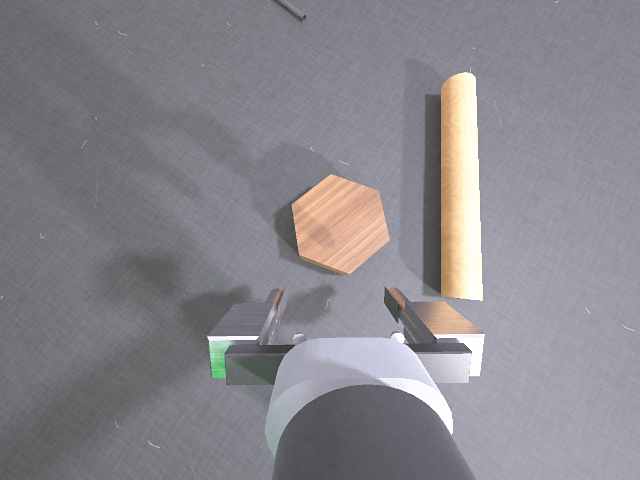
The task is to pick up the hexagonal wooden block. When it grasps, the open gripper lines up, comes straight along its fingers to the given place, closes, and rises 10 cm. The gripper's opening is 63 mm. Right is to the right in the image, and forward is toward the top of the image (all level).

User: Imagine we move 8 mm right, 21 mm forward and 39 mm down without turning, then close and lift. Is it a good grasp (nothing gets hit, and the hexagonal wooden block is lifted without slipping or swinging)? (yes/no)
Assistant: no

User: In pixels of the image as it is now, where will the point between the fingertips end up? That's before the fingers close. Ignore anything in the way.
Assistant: [341, 267]

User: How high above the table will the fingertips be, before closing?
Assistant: 20 mm
